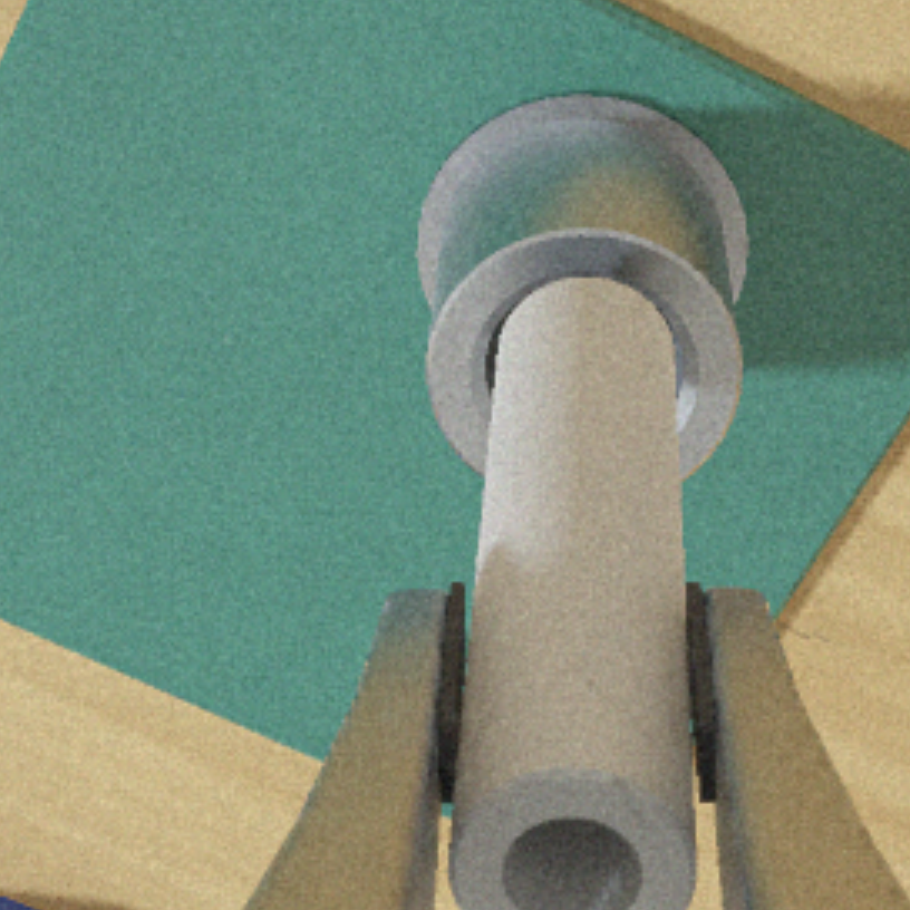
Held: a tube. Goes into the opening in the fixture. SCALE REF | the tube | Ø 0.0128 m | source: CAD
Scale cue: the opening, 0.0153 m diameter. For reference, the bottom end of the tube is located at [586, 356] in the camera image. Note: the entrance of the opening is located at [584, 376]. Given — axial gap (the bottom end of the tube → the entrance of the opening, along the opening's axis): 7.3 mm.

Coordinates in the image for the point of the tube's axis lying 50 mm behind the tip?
[574, 772]
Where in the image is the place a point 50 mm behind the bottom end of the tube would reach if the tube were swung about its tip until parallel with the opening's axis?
[593, 757]
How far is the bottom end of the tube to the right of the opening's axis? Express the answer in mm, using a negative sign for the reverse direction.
0.2
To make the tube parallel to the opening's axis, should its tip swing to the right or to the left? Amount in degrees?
left, 1°
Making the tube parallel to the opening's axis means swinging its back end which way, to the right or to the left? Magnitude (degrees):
right, 1°
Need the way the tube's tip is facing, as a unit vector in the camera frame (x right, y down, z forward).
[0.05, -0.41, 0.91]
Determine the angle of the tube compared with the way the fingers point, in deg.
3°
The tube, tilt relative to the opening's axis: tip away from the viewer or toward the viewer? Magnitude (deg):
toward, 1°
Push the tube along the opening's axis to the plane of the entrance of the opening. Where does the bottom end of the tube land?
[585, 314]
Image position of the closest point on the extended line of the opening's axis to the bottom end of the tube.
[585, 419]
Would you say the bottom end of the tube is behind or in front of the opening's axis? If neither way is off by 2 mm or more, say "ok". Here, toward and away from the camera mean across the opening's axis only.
in front
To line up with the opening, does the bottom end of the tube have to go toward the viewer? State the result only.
no
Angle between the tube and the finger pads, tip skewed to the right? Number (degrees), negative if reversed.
1
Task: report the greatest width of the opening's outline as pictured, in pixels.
200 px
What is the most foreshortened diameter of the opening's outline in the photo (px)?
179 px
